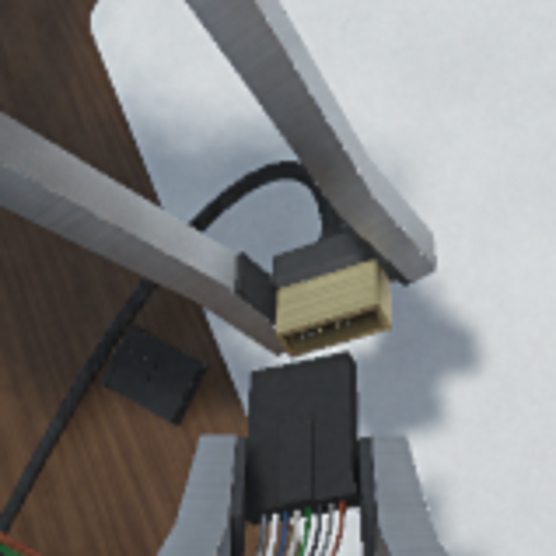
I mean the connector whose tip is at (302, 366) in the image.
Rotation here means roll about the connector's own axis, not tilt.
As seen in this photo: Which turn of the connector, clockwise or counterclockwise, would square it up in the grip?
clockwise
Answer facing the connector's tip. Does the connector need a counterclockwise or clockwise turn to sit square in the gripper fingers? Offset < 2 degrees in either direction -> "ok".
counterclockwise
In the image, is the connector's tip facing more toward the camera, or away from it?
away
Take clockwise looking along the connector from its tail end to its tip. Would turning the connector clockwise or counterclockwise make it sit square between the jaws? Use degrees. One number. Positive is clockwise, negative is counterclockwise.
+21
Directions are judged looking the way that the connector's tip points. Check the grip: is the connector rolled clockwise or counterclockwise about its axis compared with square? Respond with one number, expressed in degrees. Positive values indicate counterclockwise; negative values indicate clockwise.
+21
